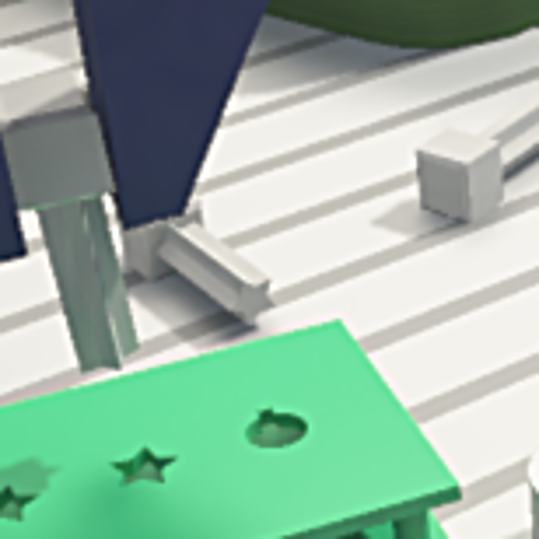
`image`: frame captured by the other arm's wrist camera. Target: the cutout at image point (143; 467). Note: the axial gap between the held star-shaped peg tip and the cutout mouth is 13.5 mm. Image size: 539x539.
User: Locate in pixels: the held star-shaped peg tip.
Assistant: [105, 356]

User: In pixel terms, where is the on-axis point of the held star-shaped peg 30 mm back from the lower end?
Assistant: [51, 149]

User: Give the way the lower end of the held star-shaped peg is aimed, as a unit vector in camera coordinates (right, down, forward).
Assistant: [0.05, 0.74, 0.67]

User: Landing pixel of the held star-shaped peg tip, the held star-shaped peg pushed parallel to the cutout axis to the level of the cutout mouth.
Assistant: [125, 442]

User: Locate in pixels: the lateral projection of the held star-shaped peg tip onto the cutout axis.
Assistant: [124, 380]

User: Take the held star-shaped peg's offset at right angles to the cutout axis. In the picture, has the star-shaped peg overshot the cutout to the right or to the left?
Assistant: It has overshot to the left.

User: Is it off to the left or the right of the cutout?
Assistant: left

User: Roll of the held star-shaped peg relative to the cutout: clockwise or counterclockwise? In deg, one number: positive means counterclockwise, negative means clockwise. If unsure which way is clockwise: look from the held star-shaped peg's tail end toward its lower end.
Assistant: -5

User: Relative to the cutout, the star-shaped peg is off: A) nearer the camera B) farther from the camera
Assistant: B

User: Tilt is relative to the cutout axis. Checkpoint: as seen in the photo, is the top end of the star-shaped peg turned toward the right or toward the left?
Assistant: left

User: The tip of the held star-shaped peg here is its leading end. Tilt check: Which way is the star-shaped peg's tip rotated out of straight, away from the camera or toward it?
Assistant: The tip is rotated 3° away from the camera.
